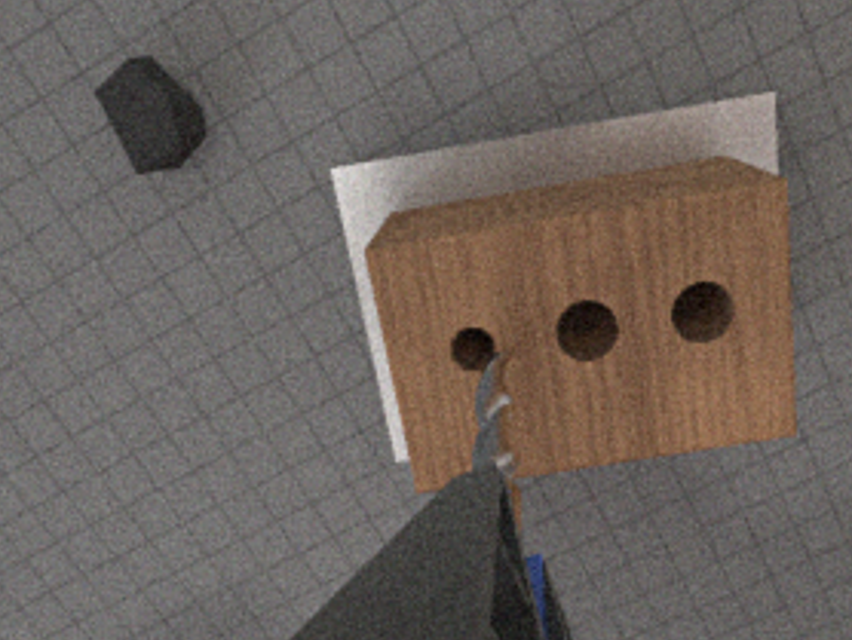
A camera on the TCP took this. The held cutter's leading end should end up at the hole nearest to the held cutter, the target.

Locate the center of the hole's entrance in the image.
[473, 349]
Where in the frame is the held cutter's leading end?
[497, 361]
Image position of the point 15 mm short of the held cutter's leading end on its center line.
[496, 408]
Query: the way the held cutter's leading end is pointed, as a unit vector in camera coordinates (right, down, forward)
[-0.01, -0.56, 0.83]
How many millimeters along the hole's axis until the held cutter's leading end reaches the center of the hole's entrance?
Hard to tell when looking along the axis: about 0 to 11 mm. A look from the side would settle it.
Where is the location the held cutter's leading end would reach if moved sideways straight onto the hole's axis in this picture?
[473, 353]
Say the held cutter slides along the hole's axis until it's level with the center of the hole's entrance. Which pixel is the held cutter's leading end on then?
[496, 357]
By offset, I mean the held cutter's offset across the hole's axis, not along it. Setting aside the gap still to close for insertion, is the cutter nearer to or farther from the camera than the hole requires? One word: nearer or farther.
farther
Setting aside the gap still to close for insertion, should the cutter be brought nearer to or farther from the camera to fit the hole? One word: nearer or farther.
nearer
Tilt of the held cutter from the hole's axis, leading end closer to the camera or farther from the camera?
closer
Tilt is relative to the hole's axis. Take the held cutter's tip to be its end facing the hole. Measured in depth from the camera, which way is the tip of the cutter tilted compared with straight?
Toward the camera
